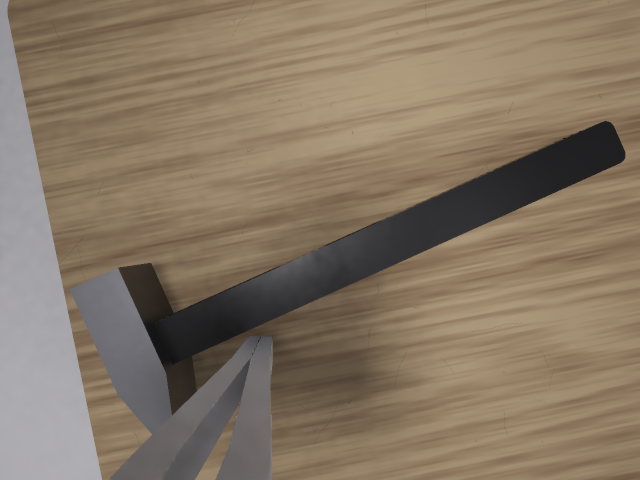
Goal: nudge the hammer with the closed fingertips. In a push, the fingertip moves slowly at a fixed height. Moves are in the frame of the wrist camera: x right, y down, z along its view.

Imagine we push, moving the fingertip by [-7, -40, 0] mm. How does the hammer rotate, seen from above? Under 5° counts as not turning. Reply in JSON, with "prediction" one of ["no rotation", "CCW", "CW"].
{"prediction": "CCW"}

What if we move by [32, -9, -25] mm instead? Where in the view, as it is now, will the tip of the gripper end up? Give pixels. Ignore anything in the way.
[327, 349]

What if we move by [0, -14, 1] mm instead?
[261, 318]

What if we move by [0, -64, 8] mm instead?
[264, 220]

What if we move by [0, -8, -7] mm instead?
[257, 336]
